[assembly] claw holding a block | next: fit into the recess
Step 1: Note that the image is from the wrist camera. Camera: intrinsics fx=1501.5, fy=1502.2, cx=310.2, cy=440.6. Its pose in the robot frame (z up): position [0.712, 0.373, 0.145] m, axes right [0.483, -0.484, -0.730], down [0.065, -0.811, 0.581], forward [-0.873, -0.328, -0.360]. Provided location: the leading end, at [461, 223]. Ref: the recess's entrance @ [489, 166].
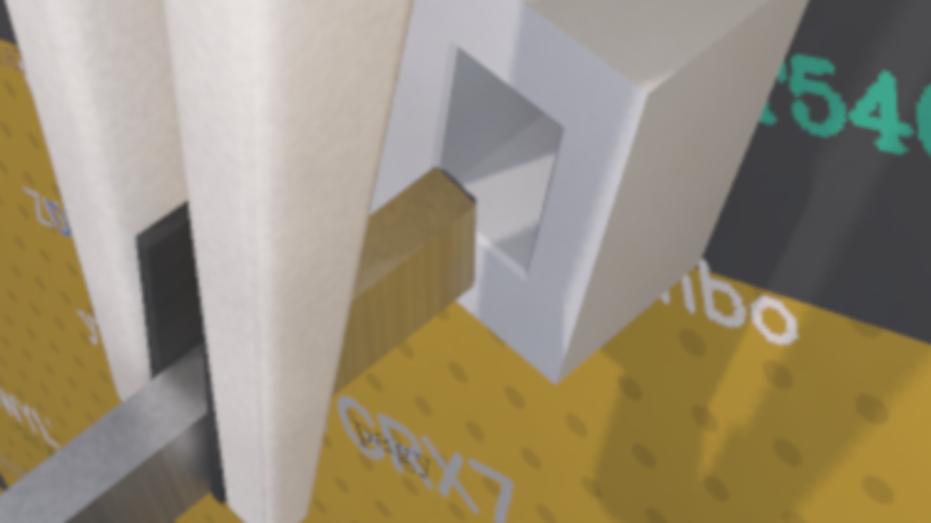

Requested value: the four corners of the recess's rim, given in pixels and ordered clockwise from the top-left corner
[453, 47], [558, 128], [522, 274], [430, 199]

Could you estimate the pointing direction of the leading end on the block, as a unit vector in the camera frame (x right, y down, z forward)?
[0.77, -0.61, 0.19]

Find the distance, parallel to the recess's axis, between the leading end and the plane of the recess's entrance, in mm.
8 mm

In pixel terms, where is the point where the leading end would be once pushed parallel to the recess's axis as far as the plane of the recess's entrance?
[524, 175]

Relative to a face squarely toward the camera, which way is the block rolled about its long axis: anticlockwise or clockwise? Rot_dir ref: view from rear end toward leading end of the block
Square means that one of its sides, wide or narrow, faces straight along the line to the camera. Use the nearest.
Anticlockwise

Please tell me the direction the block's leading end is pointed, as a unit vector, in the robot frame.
[0.16, 0.06, -0.99]

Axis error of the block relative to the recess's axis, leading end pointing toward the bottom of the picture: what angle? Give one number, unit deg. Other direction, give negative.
0

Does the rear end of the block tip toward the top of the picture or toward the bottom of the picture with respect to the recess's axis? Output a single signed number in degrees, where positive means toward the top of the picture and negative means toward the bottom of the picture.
0

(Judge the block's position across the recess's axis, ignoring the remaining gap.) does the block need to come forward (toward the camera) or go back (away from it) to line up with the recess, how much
back, 4 mm

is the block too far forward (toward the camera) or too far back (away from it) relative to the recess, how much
too far forward, 4 mm

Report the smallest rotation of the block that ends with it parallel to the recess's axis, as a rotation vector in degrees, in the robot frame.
[-3, 9, 0]

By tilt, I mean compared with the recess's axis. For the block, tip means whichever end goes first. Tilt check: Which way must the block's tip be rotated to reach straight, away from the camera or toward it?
The tip must be rotated 10° away from the camera.

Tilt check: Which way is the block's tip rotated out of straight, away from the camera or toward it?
The tip is rotated 10° toward the camera.
